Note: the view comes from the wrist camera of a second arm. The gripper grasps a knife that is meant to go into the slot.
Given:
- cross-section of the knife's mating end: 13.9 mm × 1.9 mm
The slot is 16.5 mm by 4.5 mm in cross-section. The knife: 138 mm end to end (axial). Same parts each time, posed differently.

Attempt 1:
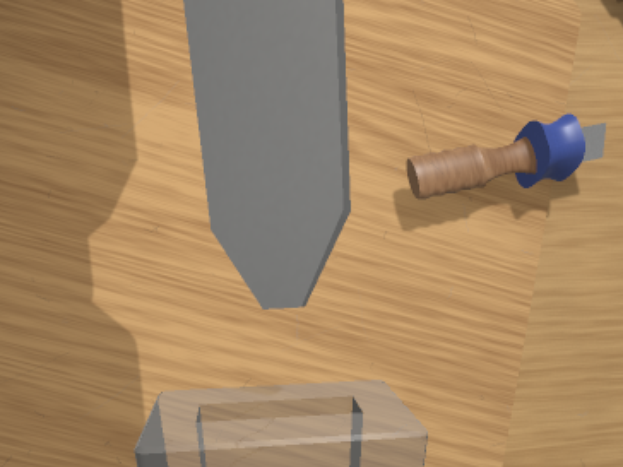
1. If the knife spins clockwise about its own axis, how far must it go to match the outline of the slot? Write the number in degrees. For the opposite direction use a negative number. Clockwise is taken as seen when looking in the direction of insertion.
-32
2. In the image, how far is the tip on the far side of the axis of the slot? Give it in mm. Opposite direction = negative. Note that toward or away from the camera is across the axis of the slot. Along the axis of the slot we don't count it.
2.9
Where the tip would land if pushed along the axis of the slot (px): (285, 397)

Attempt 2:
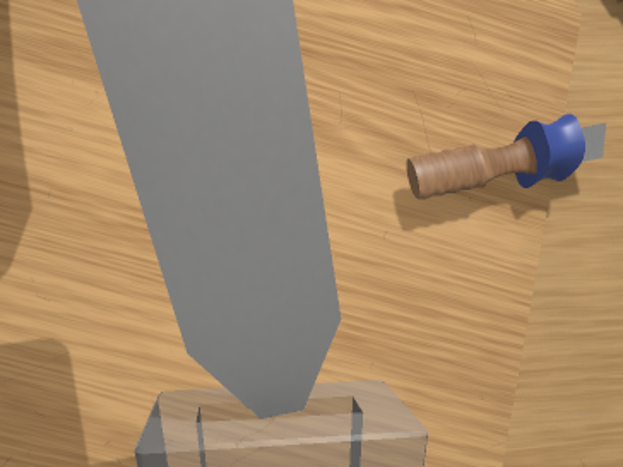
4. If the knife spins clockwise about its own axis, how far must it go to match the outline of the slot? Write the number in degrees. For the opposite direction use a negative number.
-1
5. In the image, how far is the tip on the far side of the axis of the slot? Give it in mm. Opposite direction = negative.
-2.3
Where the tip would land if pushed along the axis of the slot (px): (281, 417)

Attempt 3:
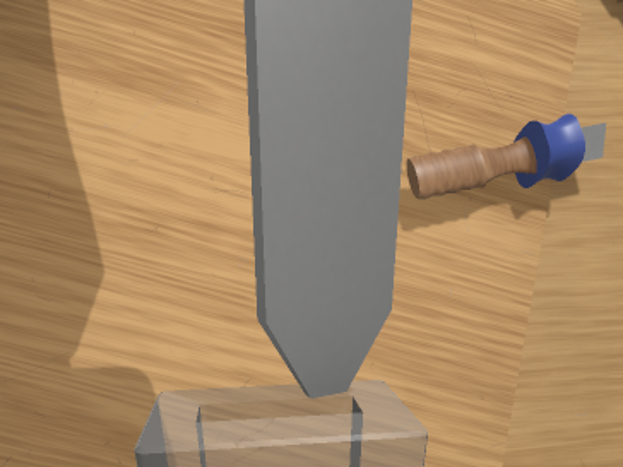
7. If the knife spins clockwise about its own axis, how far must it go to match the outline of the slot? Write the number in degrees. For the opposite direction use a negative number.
22
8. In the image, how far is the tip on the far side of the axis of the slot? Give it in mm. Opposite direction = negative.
0.5
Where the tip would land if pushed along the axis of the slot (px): (326, 406)

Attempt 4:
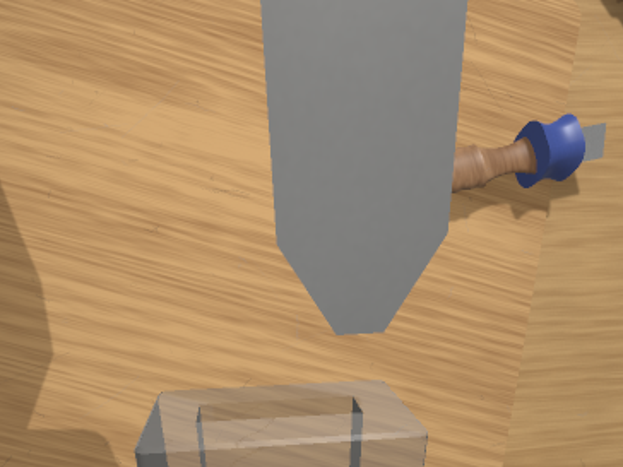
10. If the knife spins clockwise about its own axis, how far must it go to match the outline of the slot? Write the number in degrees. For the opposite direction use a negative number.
-6
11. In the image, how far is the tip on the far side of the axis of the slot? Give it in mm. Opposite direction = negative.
-1.3
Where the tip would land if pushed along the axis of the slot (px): (355, 414)

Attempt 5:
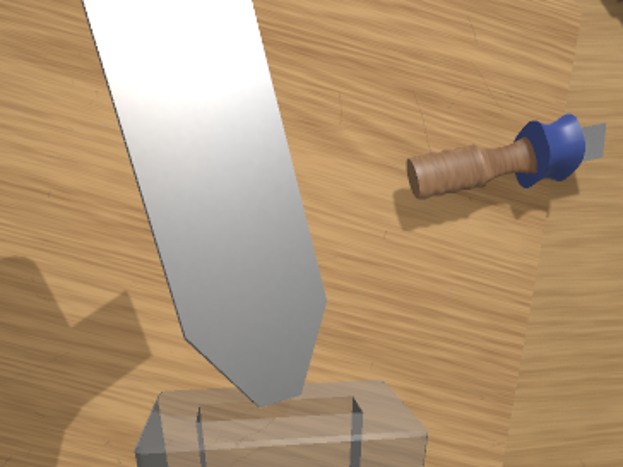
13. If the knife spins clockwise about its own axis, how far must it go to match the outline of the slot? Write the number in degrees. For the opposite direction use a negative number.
14
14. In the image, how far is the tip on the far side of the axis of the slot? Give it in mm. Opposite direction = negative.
-2.0
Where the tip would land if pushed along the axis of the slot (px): (280, 416)

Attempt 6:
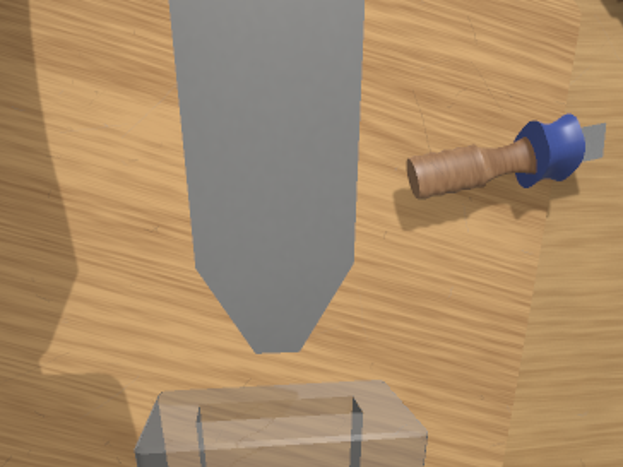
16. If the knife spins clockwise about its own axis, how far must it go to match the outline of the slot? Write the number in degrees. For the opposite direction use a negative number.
0
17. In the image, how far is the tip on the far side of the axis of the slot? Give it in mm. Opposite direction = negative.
0.0
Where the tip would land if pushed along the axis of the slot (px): (278, 408)

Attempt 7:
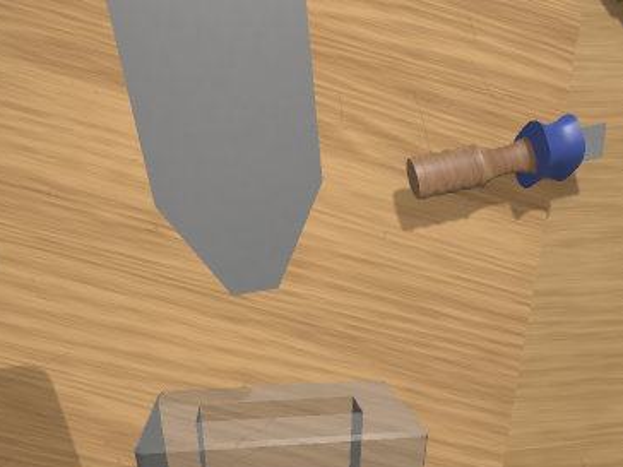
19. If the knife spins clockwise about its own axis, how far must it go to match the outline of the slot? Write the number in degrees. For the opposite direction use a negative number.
4
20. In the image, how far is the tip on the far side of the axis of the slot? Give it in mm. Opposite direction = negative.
-0.1
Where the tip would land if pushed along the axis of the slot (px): (260, 409)

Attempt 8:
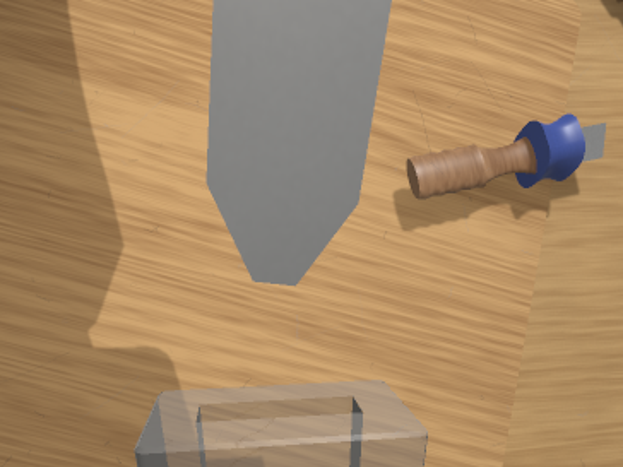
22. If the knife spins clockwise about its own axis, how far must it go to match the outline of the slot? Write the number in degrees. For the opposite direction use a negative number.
0
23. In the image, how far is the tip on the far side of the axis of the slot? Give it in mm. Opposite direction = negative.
4.0
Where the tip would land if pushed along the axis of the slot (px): (277, 394)
